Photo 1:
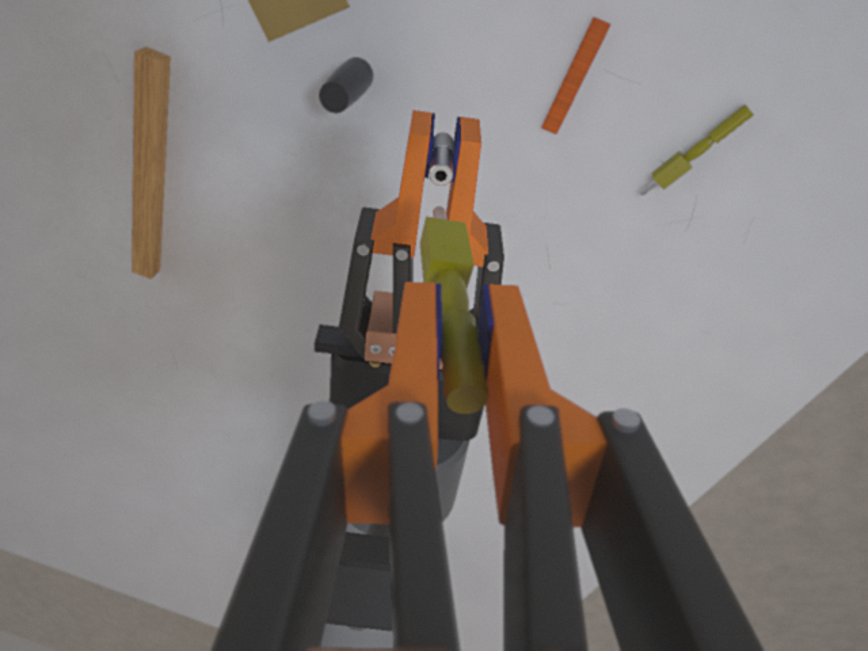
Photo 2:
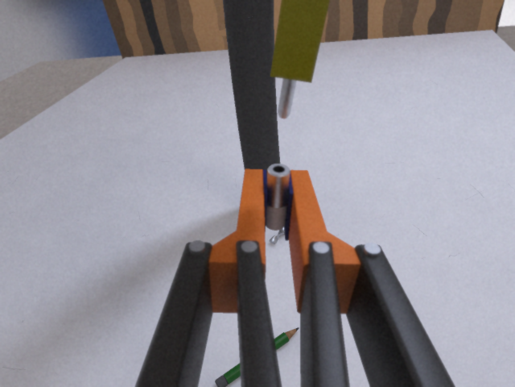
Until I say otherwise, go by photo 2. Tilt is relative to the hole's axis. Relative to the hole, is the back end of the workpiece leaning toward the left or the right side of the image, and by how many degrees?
Toward the right side, 5.7 degrees
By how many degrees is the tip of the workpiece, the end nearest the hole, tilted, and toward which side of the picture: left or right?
5.7° to the left
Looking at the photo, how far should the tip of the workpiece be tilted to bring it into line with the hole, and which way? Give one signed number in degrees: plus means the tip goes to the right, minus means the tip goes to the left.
5.7°
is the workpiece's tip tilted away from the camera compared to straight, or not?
no
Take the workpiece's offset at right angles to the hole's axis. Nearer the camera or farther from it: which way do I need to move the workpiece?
Farther from it.
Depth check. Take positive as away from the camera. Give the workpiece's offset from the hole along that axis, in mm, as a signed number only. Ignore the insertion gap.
-1.0
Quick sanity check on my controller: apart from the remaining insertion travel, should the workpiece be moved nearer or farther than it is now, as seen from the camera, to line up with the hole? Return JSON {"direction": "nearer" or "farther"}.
{"direction": "farther"}
